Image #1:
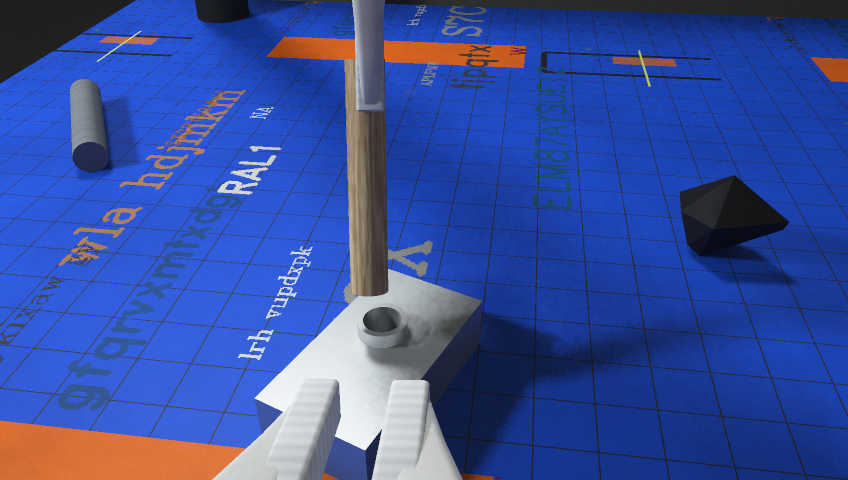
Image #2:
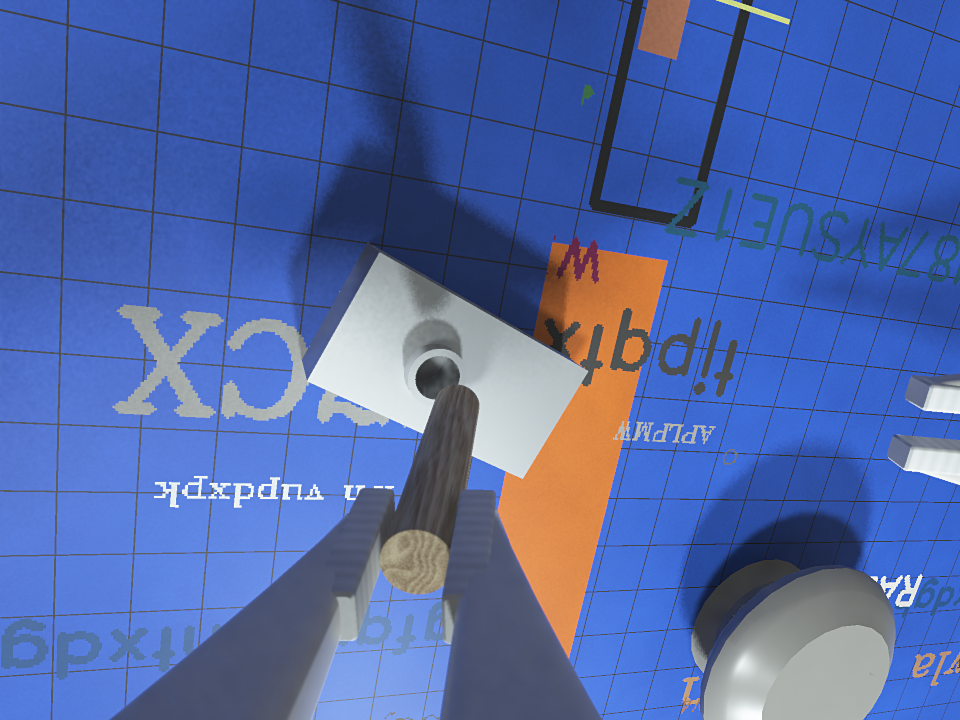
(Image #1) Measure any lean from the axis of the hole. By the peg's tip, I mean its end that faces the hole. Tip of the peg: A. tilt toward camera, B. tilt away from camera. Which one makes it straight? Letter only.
B
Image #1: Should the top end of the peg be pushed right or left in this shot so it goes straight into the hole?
Left.
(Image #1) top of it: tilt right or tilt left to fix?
left
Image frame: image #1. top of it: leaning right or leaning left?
right
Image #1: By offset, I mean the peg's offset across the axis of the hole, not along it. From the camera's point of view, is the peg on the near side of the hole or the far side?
The near side.
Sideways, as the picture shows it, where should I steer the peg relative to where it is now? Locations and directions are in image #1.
Further right
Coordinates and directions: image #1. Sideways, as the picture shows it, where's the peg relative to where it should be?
Too far left
